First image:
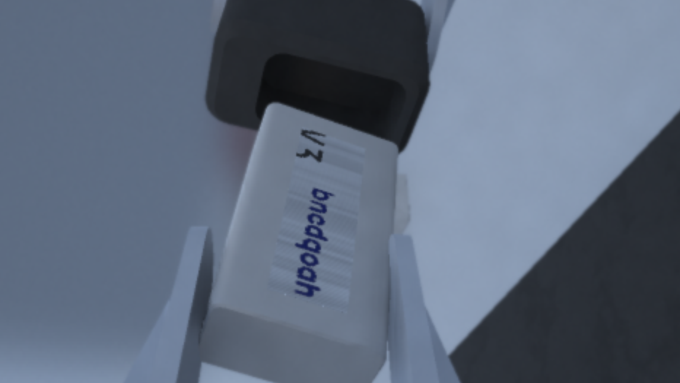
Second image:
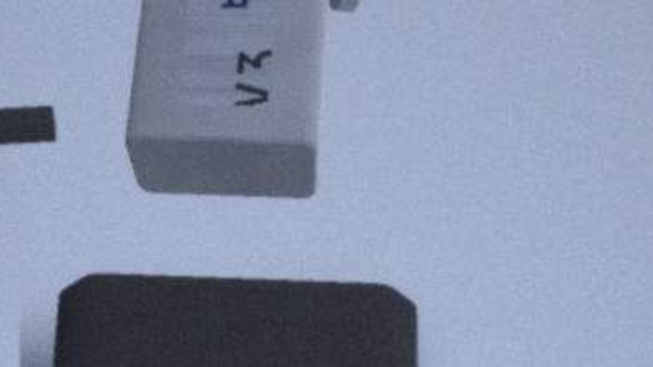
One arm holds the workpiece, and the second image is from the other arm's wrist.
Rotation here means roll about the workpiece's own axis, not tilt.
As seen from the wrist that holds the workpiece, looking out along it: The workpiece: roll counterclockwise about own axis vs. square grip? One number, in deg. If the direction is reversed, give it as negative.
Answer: -15.9

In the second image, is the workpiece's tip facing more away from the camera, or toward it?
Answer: Toward
